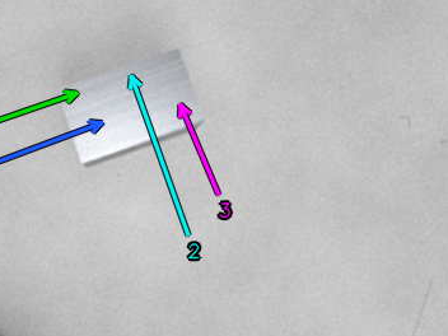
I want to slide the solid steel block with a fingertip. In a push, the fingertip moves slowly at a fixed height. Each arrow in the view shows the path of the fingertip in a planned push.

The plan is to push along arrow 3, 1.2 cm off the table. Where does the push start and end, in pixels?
From (218, 193) to (180, 105)

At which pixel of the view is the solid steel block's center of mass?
(130, 111)

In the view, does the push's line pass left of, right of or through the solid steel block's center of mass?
Right of it

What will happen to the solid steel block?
It slides, and turns counterclockwise by about 25° (seen from above).
